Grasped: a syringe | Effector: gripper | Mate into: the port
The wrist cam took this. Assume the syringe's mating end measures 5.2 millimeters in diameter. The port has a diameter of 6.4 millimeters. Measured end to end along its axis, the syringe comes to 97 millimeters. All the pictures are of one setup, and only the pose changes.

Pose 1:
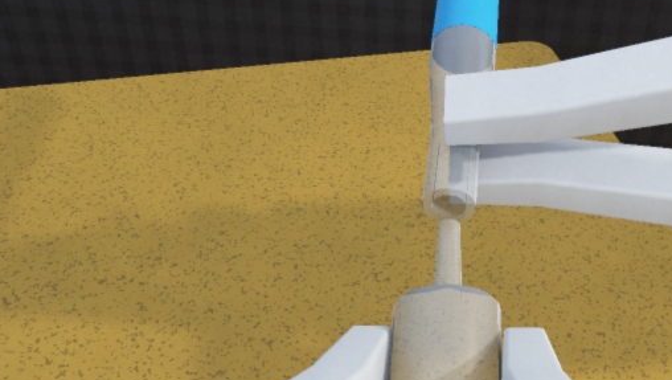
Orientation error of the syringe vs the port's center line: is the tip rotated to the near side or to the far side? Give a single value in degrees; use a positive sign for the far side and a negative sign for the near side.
-4
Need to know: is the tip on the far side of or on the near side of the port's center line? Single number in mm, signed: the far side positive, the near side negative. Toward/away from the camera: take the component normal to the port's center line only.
4.1
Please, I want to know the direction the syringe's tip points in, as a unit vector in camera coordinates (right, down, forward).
[-0.04, -0.73, 0.68]

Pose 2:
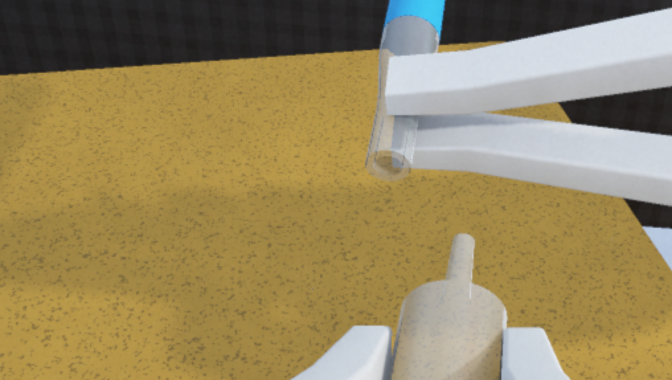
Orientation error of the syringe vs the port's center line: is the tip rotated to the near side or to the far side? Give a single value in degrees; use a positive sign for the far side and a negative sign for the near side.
6
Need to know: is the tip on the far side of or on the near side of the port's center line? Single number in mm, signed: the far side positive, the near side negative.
-7.7
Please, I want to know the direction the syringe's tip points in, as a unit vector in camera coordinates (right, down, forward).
[0.04, -0.59, 0.81]

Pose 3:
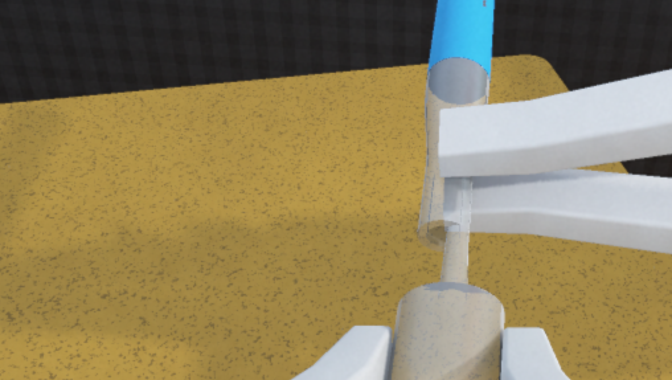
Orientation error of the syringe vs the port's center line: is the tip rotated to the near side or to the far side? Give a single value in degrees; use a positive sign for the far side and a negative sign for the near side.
0
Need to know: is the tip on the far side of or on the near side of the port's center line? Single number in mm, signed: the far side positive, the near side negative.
-3.0
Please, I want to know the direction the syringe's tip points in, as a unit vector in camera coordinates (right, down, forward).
[0.01, -0.67, 0.74]

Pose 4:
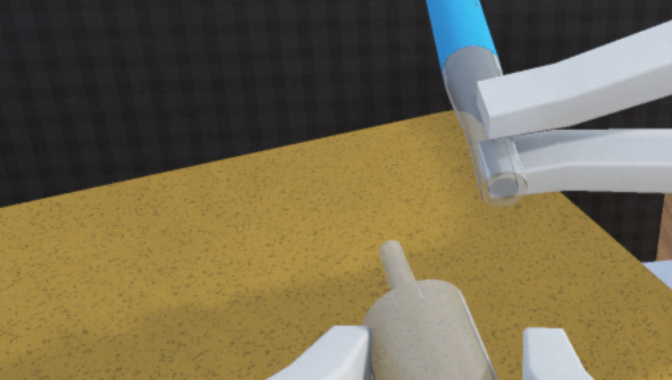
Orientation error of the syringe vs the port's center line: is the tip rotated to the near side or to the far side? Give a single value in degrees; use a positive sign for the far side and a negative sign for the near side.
-1
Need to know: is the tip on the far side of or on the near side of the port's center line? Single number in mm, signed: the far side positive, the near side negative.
-2.4
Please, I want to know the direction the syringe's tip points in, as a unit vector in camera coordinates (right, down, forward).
[-0.37, -0.54, 0.76]
